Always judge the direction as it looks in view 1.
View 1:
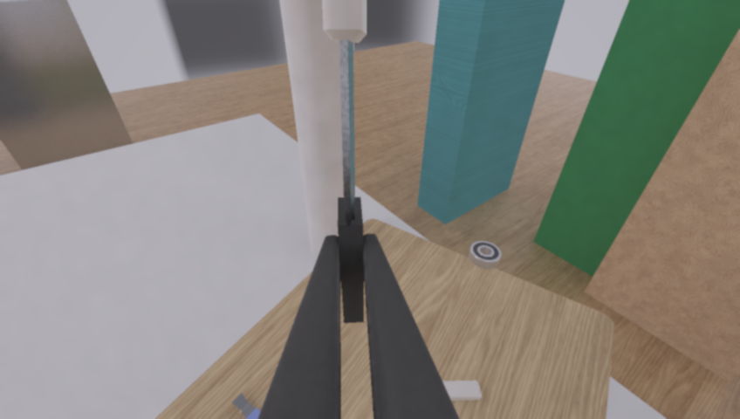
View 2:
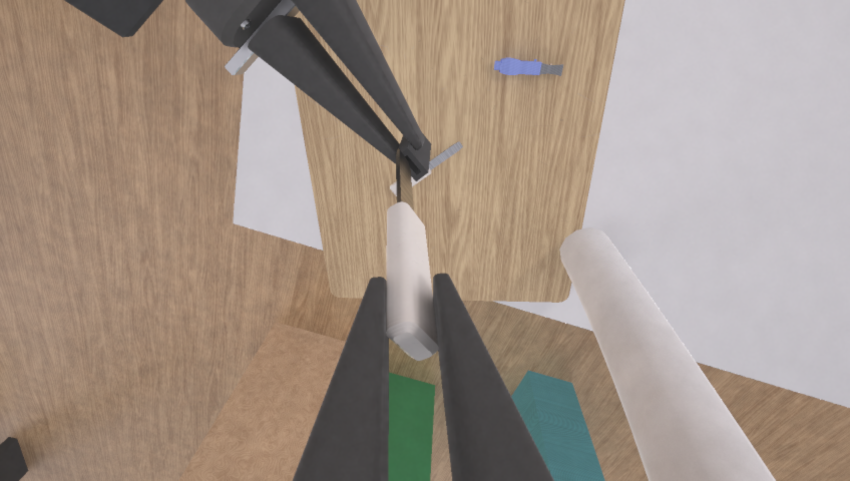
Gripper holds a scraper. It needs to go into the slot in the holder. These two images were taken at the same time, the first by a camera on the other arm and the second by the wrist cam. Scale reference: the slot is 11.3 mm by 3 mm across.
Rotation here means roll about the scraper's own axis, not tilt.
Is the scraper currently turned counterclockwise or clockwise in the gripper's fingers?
counterclockwise
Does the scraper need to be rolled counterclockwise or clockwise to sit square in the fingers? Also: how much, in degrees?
clockwise, 29°
